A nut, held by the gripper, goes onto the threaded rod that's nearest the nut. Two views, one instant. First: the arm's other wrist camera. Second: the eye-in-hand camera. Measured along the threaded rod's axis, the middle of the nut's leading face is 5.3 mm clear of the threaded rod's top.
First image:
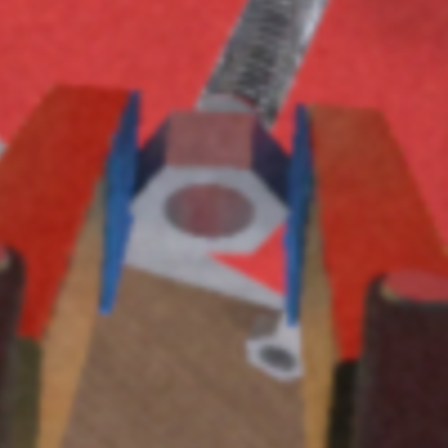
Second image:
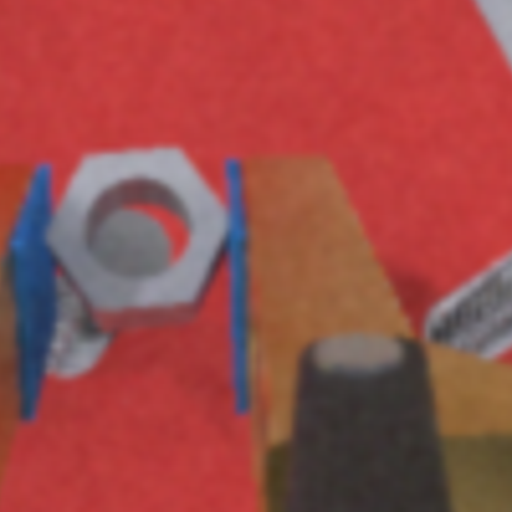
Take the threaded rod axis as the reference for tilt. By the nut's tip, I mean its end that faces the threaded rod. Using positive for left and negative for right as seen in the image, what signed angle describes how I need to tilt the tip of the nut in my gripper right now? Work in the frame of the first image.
-15°
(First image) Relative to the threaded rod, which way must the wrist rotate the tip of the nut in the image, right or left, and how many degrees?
Right, 15 degrees
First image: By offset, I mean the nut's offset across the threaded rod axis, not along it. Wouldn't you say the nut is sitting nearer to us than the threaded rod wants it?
Yes
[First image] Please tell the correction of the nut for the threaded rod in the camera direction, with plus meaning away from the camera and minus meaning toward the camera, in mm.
+2 mm
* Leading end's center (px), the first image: x=214, y=153
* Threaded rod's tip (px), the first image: x=230, y=124
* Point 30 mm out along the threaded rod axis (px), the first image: x=112, y=382
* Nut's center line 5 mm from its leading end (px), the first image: x=210, y=195
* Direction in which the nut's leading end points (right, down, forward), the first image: [0.02, -0.74, 0.67]
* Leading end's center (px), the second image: x=142, y=253
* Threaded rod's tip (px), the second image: x=129, y=250
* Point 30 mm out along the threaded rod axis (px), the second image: x=223, y=125
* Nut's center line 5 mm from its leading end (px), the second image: x=139, y=234
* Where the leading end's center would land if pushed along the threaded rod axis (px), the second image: x=128, y=271
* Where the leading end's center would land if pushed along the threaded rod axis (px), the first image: x=233, y=112
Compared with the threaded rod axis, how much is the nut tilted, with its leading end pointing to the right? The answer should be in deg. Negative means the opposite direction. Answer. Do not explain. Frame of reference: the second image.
16
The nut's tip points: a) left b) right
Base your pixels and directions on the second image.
b
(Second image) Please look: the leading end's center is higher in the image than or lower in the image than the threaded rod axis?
Lower
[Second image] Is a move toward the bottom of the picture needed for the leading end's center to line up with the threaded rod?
No
